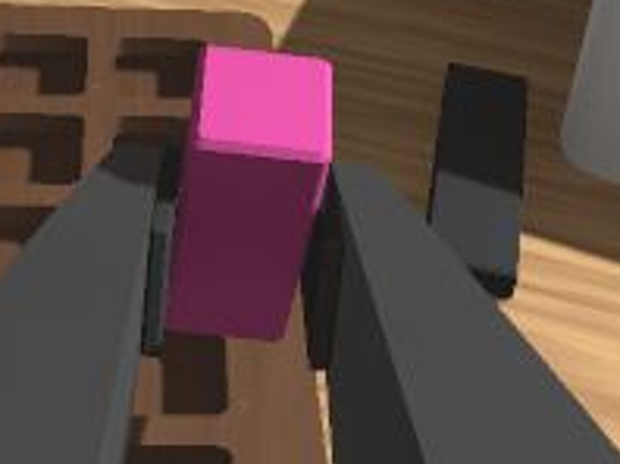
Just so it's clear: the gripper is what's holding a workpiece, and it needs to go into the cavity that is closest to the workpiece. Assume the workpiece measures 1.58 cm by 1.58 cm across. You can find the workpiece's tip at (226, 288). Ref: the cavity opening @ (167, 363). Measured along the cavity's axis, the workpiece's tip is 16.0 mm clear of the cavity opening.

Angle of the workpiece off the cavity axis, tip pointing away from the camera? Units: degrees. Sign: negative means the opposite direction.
7
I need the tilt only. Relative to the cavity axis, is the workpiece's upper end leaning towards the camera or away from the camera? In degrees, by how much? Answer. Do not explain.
towards, 7 degrees
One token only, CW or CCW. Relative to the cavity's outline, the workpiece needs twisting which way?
CCW
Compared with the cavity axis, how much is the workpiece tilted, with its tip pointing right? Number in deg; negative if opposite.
-2
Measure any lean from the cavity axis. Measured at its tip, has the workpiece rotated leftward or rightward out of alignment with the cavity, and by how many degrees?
Leftward, 2°
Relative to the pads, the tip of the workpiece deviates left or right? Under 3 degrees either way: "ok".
ok
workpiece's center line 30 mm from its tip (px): (254, 146)
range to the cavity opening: 19.0 cm
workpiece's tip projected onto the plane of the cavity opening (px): (217, 364)
